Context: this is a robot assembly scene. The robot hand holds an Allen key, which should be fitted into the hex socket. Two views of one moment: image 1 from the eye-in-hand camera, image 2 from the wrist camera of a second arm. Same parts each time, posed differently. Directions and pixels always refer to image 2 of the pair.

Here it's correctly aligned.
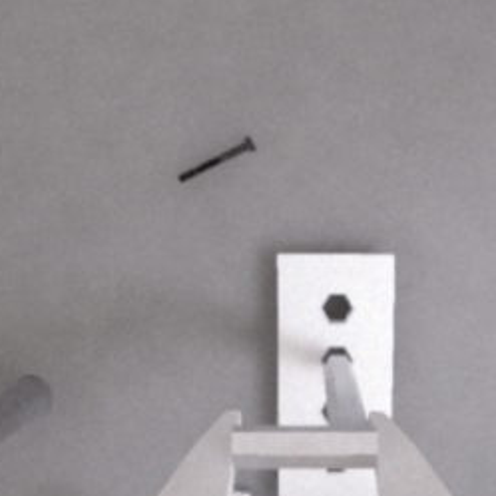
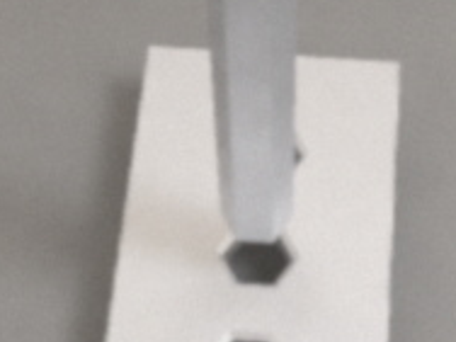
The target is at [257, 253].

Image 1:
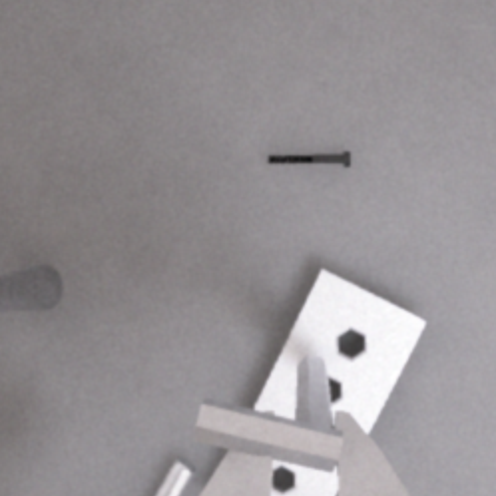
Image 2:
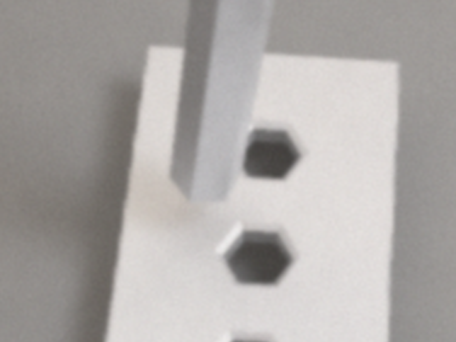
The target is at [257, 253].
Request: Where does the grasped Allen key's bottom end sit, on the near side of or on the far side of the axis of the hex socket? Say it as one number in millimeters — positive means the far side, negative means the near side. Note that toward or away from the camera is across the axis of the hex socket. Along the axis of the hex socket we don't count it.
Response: 7

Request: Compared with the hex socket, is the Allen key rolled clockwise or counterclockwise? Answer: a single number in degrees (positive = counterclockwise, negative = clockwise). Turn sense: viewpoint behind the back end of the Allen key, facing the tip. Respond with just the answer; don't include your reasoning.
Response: 12
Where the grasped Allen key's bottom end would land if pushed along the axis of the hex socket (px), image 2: [207, 211]

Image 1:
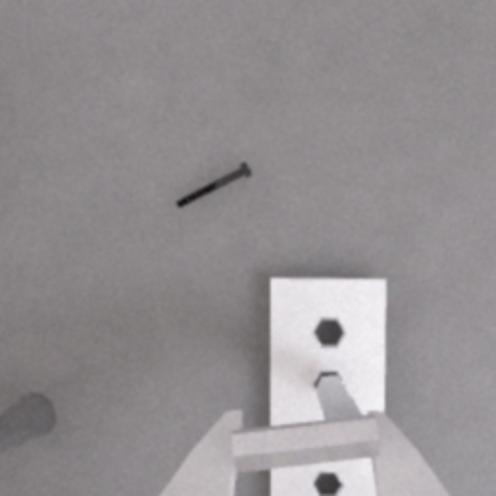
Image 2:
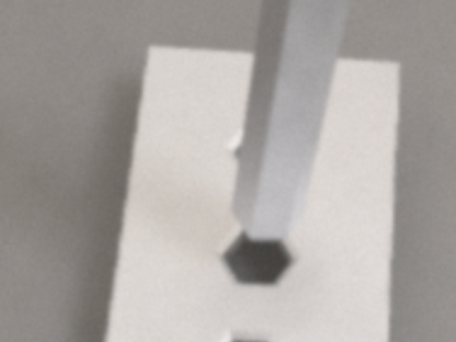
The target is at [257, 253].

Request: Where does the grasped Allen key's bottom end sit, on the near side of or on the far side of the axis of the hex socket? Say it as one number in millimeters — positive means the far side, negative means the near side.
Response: 1

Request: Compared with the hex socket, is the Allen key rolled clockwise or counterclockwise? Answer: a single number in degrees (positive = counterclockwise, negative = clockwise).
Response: 7
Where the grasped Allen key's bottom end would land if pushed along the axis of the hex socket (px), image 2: [266, 249]

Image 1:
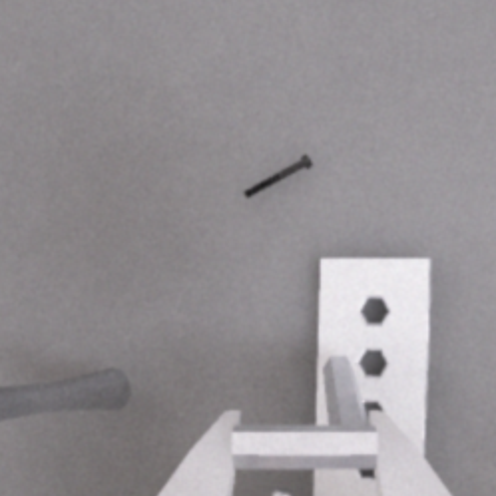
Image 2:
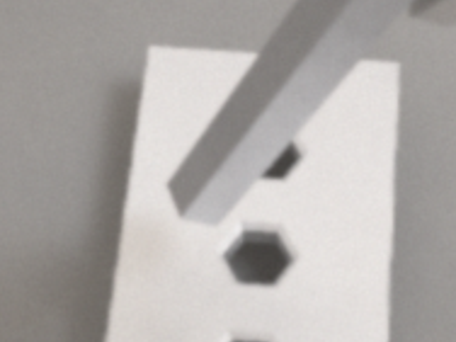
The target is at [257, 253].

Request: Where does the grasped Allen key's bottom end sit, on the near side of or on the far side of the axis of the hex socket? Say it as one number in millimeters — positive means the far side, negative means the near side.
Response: 0

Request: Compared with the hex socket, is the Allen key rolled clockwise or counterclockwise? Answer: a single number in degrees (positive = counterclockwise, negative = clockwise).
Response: 0
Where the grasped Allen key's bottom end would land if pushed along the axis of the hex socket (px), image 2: [206, 257]

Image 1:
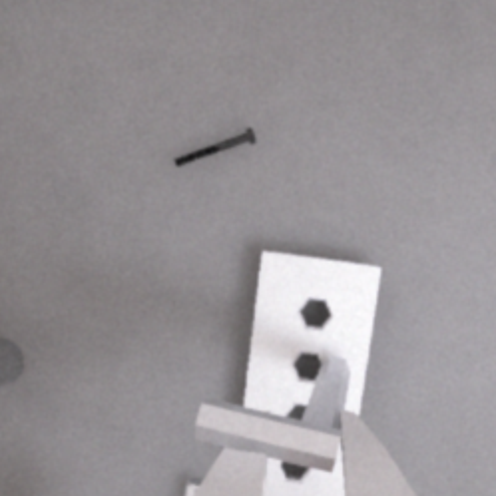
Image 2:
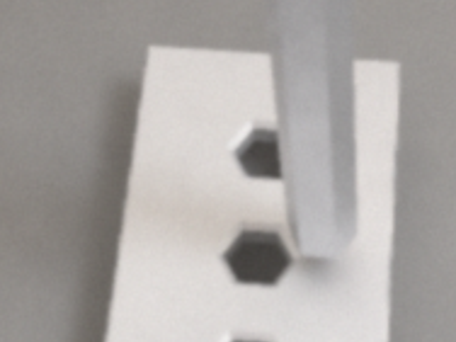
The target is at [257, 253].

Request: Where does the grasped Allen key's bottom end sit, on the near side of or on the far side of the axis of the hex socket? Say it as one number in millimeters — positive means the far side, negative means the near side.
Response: 1

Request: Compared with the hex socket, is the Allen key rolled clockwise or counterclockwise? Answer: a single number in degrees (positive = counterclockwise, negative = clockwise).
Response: -5
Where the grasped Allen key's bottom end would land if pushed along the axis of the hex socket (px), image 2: [322, 248]
